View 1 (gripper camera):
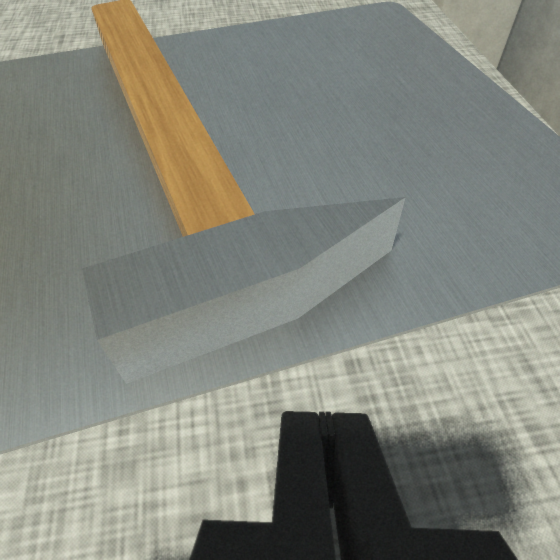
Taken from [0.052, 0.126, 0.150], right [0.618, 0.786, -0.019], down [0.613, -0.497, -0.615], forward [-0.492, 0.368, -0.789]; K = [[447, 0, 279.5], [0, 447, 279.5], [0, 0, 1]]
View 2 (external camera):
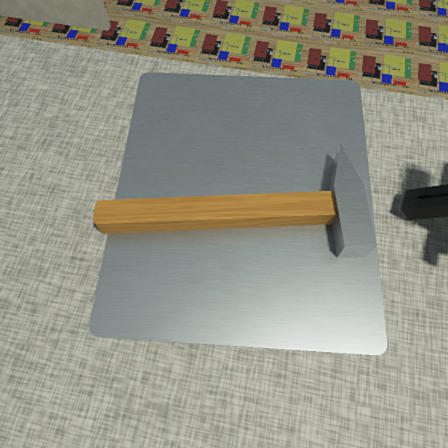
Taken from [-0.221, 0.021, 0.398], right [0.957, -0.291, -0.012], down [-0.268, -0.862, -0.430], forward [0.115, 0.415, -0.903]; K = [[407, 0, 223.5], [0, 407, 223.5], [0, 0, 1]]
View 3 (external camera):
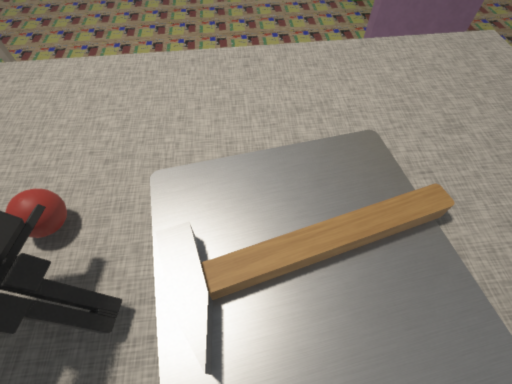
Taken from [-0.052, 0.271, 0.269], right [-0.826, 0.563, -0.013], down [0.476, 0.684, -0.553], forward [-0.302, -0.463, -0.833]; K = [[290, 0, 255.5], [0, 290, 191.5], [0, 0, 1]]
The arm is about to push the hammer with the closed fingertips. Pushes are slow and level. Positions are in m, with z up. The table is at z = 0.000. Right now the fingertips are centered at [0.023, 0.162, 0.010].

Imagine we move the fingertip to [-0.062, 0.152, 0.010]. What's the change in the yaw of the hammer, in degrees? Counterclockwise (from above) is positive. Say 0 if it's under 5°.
-29
